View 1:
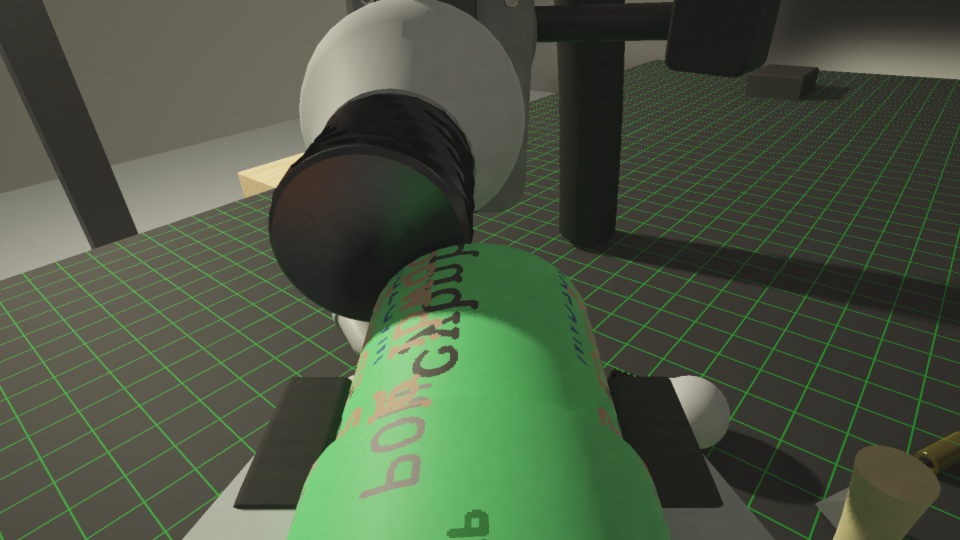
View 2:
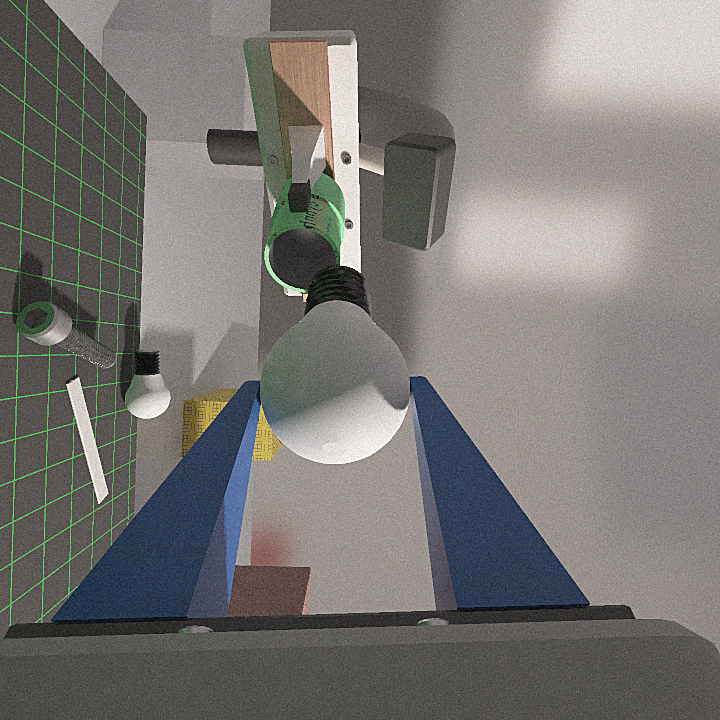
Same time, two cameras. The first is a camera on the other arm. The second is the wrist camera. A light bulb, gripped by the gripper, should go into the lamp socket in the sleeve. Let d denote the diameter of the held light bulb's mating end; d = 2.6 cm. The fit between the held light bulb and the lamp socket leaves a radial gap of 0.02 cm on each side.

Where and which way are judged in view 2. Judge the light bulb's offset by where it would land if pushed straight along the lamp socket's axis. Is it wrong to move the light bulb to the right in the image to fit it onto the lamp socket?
Yes
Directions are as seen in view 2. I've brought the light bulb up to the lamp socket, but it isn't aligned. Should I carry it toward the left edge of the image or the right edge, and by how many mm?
The left edge, 15.8 mm
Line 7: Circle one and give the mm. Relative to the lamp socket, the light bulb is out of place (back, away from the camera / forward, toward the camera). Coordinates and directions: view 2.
Back, away from the camera, 11.3 mm
